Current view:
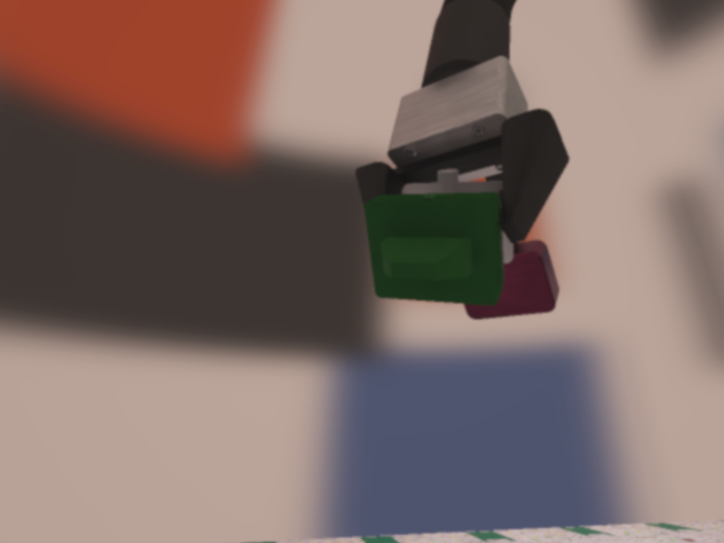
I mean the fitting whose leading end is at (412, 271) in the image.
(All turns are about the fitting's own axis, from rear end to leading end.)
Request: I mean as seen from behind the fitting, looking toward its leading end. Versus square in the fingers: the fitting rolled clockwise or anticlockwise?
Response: Anticlockwise
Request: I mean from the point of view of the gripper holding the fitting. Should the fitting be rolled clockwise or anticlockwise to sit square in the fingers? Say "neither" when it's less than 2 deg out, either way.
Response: Clockwise
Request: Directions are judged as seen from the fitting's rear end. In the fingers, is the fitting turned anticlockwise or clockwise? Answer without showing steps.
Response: Anticlockwise
